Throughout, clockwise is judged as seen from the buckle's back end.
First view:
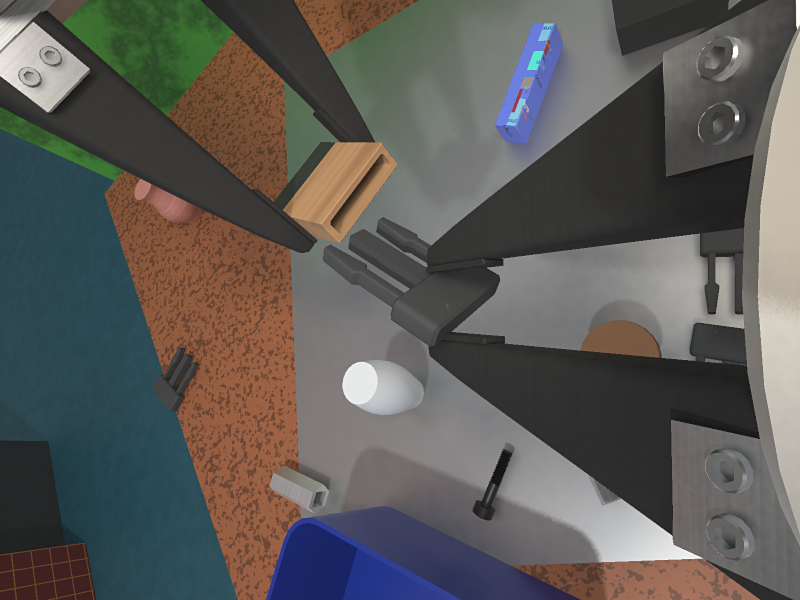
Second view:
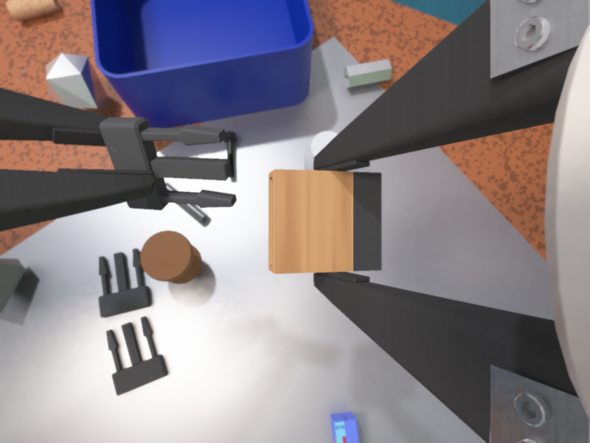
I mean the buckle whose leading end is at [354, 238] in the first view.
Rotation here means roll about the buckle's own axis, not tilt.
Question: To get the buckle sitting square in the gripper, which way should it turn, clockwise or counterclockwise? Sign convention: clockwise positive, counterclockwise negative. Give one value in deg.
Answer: 30
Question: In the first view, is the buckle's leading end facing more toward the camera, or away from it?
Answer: away
